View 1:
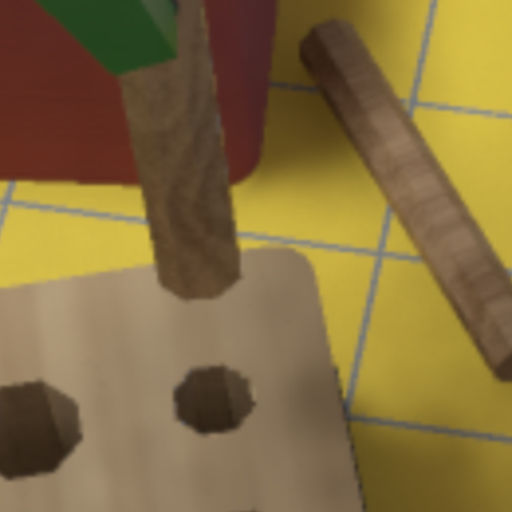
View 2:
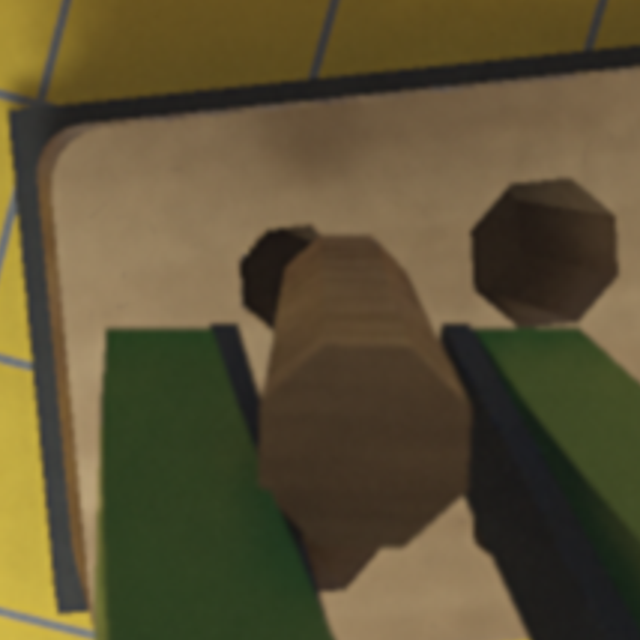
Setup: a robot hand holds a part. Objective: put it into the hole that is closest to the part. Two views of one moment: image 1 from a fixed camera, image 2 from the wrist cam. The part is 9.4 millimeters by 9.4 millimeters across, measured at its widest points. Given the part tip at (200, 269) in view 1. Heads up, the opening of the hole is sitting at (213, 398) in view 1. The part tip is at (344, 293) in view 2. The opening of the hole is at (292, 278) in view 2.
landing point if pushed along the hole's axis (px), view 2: (287, 266)
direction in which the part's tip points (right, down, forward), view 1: [0.01, 0.60, 0.80]
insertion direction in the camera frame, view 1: [-0.02, 0.45, 0.89]
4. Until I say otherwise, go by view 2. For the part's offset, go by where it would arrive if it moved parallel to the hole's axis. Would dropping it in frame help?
Yes
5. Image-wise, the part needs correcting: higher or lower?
Lower
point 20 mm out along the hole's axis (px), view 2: (332, 299)
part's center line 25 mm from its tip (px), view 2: (349, 332)
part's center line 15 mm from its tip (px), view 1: (183, 173)
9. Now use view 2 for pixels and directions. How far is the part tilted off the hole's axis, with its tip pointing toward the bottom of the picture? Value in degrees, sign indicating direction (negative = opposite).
-1
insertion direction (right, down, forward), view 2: [0.00, -0.16, 0.99]
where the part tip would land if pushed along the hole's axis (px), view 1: (222, 394)
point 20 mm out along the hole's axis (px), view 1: (196, 311)
